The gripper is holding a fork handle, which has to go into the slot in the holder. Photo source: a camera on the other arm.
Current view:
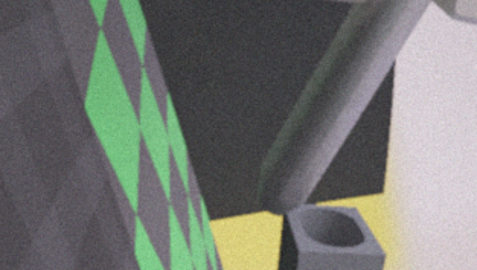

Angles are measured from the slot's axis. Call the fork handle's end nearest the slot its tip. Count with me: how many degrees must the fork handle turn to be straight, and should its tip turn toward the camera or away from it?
4 degrees, toward the camera.
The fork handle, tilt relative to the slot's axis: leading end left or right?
Left
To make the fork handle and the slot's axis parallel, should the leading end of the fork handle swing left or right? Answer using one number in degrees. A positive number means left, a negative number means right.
-24
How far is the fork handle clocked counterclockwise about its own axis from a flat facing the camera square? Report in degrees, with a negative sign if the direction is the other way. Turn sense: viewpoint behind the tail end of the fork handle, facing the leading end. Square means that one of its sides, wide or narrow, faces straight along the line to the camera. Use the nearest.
18
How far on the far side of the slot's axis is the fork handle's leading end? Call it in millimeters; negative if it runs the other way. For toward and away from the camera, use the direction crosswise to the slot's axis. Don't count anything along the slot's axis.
3.7
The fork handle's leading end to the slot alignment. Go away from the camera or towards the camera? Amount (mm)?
3.7 mm towards
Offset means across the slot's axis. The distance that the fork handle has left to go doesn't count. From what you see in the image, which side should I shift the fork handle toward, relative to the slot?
The right
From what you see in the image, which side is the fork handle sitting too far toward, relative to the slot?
The left
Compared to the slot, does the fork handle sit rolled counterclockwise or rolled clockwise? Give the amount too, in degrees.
0°
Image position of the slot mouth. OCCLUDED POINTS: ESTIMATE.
[331, 226]
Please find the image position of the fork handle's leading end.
[270, 203]
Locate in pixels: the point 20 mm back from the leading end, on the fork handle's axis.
[331, 101]
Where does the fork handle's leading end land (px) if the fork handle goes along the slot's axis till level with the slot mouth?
[269, 210]
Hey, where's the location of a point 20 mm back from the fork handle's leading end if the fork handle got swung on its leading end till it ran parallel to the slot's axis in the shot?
[279, 83]
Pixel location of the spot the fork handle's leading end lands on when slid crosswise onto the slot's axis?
[332, 219]
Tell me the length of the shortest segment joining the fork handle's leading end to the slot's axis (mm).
11.0
